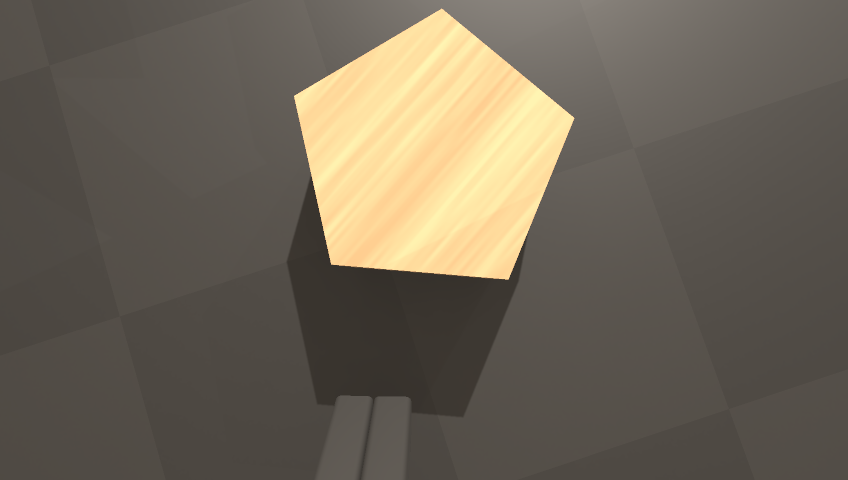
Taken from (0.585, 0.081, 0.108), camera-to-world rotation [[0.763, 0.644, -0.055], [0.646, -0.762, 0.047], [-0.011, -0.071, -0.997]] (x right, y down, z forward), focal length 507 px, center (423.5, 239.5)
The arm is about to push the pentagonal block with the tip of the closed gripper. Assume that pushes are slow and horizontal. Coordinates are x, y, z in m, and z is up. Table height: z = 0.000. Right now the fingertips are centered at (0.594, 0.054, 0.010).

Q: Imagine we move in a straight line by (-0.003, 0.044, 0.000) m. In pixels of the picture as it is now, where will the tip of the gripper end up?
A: (511, 224)

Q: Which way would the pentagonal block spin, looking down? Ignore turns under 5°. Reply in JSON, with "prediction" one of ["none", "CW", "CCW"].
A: {"prediction": "CCW"}
